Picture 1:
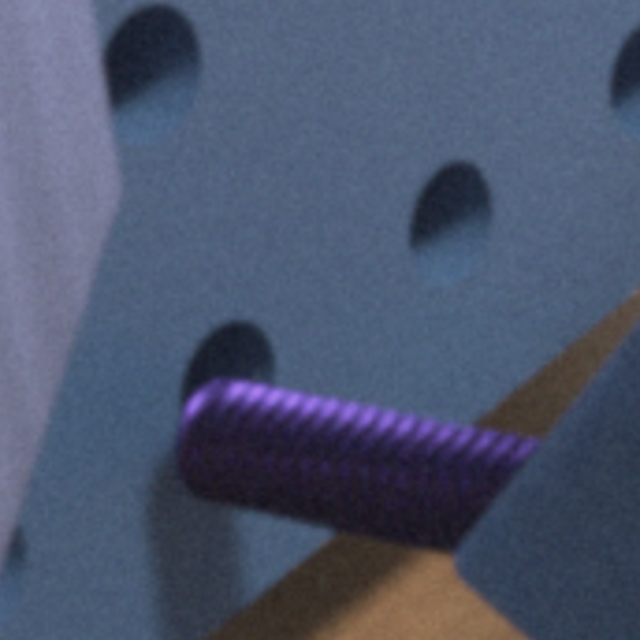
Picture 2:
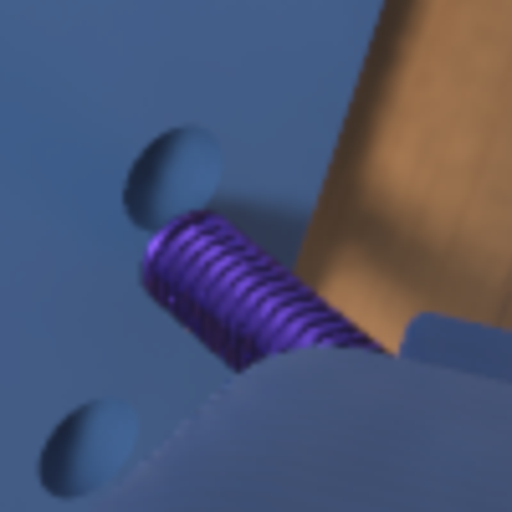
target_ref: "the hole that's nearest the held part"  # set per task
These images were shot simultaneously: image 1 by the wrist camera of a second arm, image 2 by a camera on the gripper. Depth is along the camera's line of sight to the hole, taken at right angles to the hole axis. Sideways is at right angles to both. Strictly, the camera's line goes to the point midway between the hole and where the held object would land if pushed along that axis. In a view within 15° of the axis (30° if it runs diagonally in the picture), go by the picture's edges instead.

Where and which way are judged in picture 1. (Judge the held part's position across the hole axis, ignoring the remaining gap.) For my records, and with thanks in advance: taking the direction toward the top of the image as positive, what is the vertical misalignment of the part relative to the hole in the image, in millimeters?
-2.6 mm
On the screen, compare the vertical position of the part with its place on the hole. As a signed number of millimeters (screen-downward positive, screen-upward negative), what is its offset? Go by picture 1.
+2.6 mm
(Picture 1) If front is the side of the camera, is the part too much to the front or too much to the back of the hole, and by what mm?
Too much to the front, 2.4 mm.
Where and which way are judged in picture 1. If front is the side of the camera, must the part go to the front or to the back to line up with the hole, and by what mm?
To the back, 2.4 mm.
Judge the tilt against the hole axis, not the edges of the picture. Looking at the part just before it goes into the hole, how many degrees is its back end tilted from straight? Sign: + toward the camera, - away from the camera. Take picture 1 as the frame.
+2°
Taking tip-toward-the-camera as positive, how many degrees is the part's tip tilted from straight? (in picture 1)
-2 degrees
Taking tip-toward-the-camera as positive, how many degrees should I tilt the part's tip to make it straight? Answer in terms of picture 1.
2 degrees
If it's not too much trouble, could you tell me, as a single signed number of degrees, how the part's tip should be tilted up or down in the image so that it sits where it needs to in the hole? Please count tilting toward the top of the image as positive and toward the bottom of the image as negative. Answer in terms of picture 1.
+3°
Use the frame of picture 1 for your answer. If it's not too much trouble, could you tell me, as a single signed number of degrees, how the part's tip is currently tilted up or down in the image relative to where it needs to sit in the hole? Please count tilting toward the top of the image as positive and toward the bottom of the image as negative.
-3°
